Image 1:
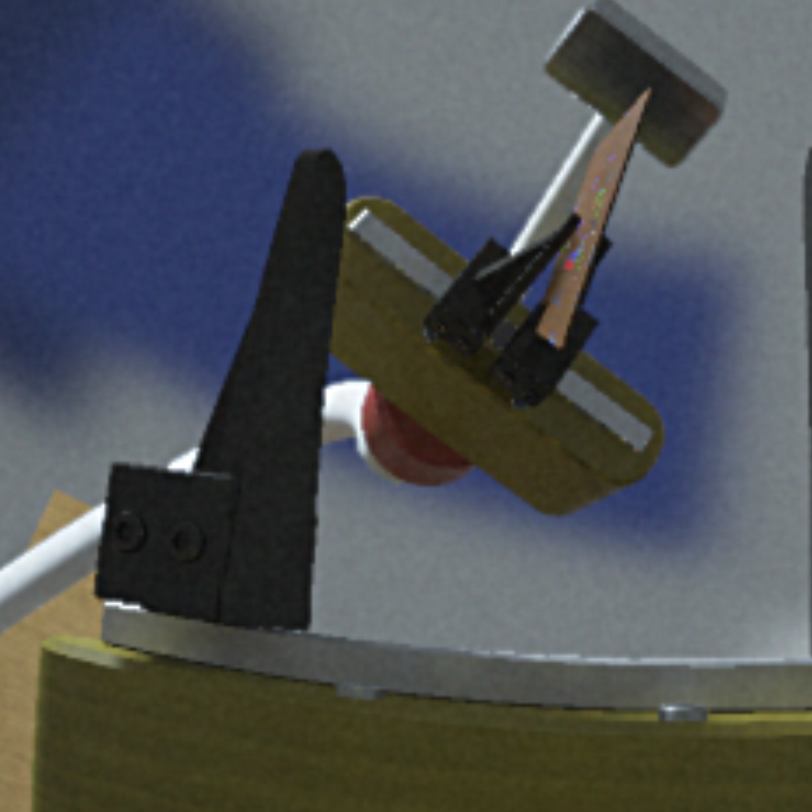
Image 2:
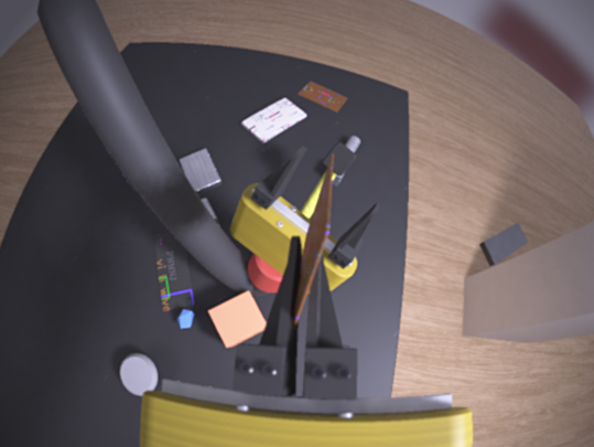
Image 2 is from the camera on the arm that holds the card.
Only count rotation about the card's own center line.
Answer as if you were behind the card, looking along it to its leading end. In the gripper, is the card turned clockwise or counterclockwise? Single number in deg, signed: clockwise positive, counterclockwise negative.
19
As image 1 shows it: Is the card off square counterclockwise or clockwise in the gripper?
Counterclockwise
